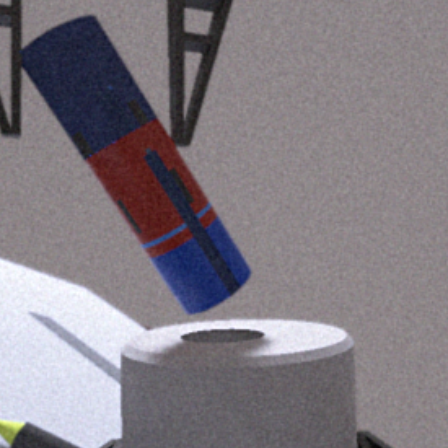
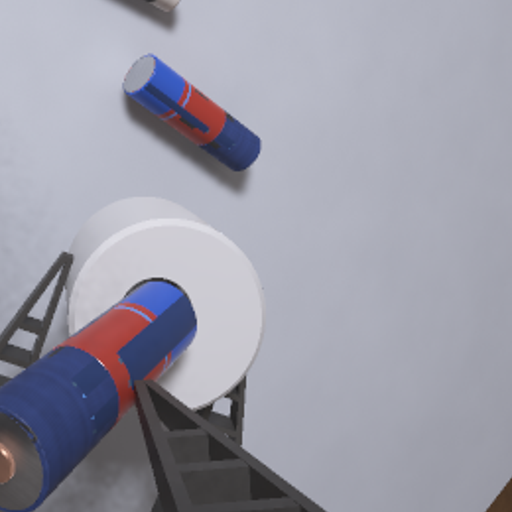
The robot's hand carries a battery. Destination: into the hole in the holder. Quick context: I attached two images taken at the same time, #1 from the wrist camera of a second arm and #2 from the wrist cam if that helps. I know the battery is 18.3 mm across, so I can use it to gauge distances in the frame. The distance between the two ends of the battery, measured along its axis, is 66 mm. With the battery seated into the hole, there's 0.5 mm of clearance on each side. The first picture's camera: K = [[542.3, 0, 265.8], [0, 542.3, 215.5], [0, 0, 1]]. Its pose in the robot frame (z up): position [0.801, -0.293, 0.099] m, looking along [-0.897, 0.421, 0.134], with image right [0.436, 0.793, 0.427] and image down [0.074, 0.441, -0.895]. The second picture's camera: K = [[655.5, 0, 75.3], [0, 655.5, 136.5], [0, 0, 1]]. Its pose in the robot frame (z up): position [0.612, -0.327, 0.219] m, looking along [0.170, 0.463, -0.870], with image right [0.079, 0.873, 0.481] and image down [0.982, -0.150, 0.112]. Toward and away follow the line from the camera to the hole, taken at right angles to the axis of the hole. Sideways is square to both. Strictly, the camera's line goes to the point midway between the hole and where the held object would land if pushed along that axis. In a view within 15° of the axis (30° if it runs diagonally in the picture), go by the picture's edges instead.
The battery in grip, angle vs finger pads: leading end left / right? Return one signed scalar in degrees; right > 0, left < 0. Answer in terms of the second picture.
33
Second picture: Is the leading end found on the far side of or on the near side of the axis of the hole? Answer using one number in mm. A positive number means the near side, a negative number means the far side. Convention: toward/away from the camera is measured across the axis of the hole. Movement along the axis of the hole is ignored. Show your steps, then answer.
The second picture: leading end at [162, 317], hole at [156, 314]
The first picture: leading end at [218, 291], hole at [223, 335]
Let g be the gap along the axis, d the offset away from the second picture's camera, and s the offset to the right in the second picture
s ≈ 1.0 mm
In the second picture it looks 1.3 mm out along the axis: 0.33 g + 0.94 d - 0.01 s = 1.3
In the first picture it looks 10.1 mm out along the axis: 0.99 g - 0.11 d + 0.11 s = 10.1
Solving: g = 9.9 mm, d = -2.1 mm
So: 2.1
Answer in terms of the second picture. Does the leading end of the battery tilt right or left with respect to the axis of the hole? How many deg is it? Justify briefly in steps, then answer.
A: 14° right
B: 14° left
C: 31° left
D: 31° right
Leading end at [162, 317]
50 mm back along its center line: [50, 415]
If it were straight, that would be at [212, 409]
The difference has a component of 149.6 px left
At about 5.76 px/mm, that's 149.6 / 5.76 = 26.0 mm
Its back end leans asin(26.0 / 50) = 31° that way, so its leading end points right
So: D
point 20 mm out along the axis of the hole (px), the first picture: [221, 247]
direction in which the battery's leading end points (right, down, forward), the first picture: [0.49, 0.84, 0.23]
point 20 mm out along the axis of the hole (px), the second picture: [170, 341]
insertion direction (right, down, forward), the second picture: [-0.04, -0.04, 1.00]
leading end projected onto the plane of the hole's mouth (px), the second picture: [155, 305]
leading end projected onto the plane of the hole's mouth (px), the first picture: [219, 333]
